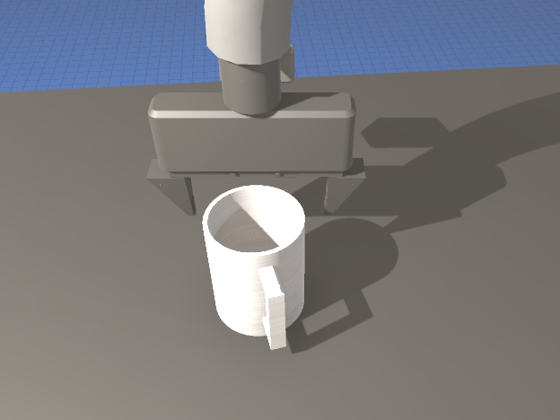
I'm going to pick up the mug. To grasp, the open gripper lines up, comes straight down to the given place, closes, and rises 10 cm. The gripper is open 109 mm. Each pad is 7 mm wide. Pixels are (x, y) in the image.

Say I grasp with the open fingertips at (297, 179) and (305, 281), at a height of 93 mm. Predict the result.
It slips out as the fingers close.
